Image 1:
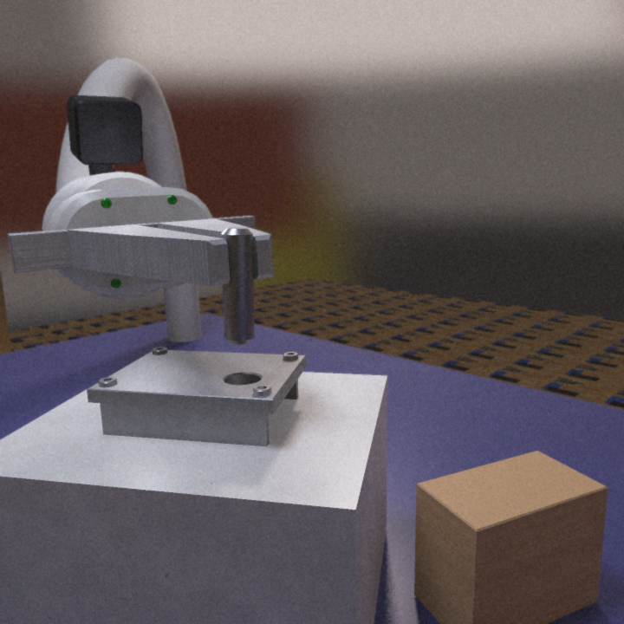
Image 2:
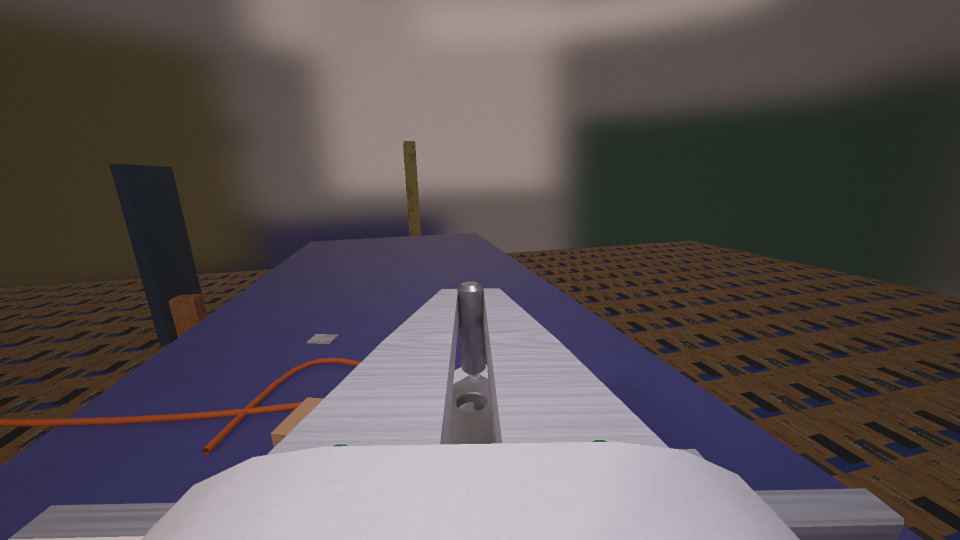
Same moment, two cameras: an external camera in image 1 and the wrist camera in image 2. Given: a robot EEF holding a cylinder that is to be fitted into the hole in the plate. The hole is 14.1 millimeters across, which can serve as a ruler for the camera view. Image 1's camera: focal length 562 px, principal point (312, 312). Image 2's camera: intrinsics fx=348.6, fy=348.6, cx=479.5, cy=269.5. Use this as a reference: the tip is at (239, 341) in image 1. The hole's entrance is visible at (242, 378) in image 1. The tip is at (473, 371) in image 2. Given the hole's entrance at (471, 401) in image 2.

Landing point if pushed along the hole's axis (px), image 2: (474, 399)
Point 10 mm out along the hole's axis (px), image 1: (241, 353)
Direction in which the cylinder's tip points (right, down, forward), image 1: [-0.01, 0.98, 0.22]
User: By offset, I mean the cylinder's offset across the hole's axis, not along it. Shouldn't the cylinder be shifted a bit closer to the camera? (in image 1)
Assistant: No
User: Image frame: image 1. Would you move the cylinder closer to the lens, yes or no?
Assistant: No
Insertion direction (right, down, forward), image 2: [0.02, 0.97, 0.26]
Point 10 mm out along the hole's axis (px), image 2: (471, 382)
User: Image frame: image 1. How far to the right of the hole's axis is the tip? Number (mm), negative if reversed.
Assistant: -0.6
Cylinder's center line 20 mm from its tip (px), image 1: (238, 289)
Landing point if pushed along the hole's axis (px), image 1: (241, 380)
